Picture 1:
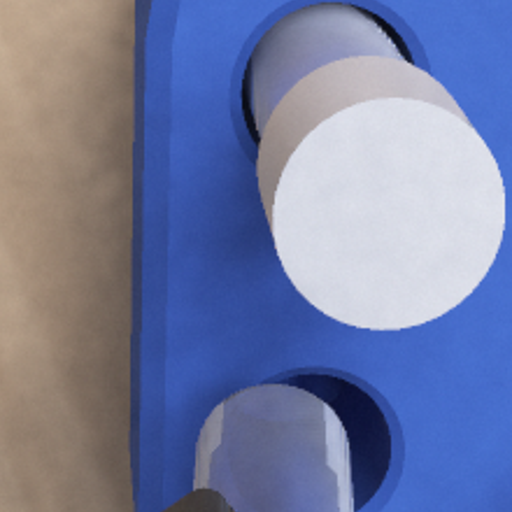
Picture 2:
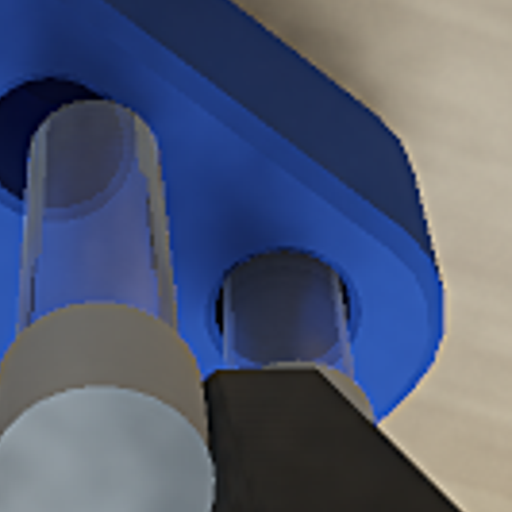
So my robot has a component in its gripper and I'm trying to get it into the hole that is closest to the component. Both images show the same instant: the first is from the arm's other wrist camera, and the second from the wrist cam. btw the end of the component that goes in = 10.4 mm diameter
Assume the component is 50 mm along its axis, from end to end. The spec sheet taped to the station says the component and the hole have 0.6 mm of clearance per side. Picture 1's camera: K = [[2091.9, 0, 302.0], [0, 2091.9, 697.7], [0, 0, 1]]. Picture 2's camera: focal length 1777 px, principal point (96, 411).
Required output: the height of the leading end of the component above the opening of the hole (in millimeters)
4.3 mm

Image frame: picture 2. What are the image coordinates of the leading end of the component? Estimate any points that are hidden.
(94, 158)

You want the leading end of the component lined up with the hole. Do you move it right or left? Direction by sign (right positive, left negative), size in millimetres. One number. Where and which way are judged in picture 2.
-3.4

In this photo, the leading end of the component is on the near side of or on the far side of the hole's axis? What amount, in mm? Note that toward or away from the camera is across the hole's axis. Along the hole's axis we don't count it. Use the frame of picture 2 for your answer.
Near side, 1.6 mm

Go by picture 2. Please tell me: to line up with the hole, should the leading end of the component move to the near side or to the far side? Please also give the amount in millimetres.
Far side, 1.6 mm

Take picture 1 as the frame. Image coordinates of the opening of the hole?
(311, 456)

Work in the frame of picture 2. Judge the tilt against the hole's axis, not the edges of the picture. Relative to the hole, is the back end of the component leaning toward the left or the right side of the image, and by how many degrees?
Toward the right side, 2 degrees

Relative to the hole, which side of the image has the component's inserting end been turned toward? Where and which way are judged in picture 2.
Left

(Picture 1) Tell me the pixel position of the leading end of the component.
(273, 451)

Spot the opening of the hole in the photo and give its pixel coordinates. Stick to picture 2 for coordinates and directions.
(51, 148)

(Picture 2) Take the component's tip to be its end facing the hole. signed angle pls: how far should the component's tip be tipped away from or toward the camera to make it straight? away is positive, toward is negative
-5°

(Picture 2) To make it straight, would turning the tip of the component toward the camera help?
Yes

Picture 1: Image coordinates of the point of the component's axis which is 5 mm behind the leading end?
(272, 480)

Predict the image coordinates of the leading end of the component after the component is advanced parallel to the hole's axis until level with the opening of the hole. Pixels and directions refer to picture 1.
(267, 427)

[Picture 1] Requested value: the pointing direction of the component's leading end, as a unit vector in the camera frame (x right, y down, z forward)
[-0.01, -0.48, 0.87]

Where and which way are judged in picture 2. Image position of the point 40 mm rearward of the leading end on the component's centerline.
(98, 401)

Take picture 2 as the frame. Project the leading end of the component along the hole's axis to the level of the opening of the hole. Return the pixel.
(96, 135)
